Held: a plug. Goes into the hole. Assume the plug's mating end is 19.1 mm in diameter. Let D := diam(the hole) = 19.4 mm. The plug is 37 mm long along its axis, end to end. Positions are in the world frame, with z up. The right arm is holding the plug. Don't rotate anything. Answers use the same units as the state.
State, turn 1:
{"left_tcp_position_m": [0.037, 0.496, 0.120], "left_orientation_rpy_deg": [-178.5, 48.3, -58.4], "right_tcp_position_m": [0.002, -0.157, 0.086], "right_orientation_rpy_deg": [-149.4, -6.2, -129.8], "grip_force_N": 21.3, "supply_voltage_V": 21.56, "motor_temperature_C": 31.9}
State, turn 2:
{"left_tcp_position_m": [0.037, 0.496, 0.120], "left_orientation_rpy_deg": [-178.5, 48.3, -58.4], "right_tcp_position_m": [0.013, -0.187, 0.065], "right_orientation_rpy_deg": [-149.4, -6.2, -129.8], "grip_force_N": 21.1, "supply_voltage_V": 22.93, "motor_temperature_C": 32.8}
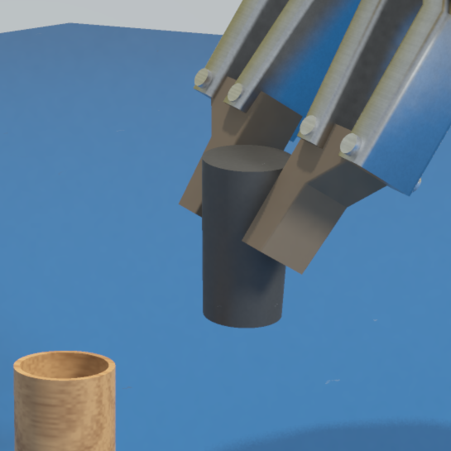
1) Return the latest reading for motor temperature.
32.8 C
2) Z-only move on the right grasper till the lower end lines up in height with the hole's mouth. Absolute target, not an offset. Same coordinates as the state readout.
[0.013, -0.187, 0.059]
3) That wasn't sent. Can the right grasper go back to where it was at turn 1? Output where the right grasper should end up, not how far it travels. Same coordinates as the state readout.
[0.002, -0.157, 0.086]
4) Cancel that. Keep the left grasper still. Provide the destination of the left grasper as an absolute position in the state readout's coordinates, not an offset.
[0.037, 0.496, 0.120]
